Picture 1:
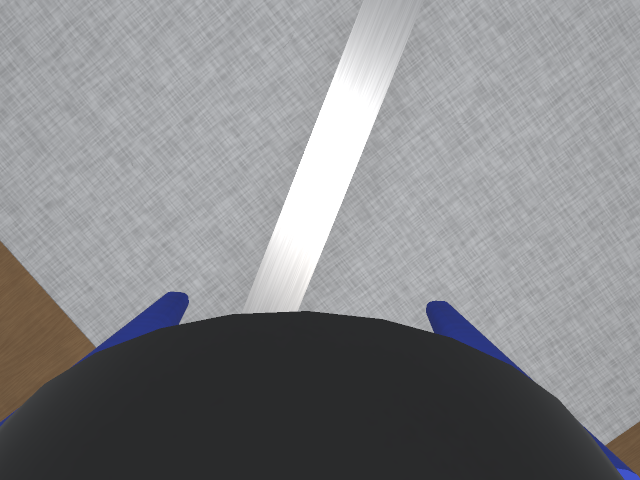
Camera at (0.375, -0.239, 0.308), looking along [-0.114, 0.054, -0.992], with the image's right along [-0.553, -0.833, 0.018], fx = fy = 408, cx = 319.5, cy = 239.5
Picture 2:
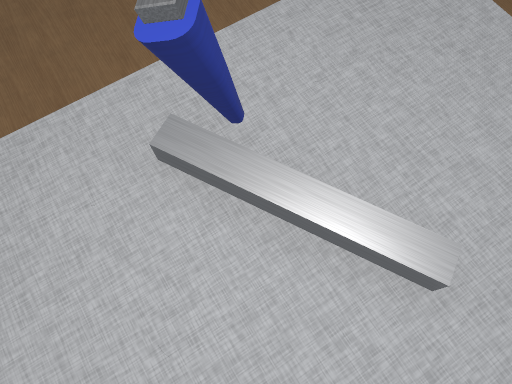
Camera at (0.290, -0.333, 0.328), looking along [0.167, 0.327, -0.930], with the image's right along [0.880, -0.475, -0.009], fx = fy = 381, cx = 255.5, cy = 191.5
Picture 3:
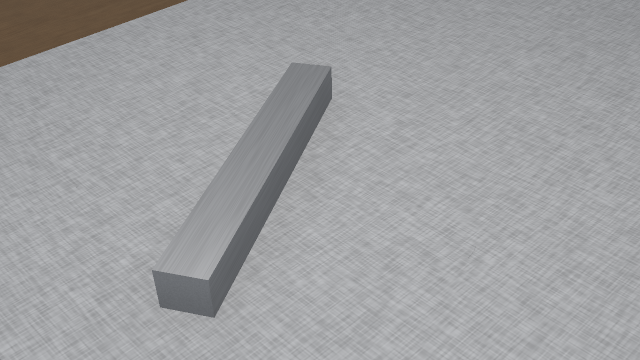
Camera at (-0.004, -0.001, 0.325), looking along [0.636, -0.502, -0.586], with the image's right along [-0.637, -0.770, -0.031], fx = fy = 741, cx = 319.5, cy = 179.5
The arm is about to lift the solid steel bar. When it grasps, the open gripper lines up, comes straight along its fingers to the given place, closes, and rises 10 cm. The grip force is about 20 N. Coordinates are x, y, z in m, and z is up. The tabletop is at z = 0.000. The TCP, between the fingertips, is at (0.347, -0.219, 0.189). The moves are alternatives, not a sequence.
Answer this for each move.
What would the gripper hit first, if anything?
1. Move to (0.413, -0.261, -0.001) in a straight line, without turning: The solid steel bar
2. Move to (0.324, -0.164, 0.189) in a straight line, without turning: Nothing
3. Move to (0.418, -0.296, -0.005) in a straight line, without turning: The table
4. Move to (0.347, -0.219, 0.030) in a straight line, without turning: Nothing
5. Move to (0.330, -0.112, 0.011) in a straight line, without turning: The solid steel bar
